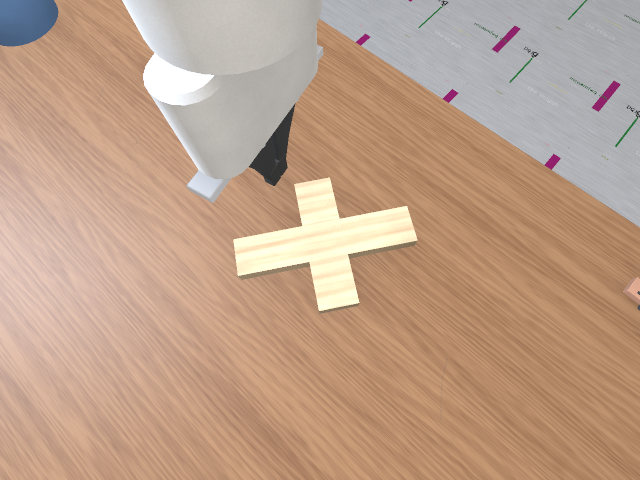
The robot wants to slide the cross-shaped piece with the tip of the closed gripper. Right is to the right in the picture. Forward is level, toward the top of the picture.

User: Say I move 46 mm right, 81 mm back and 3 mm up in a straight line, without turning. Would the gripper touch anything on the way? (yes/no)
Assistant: yes
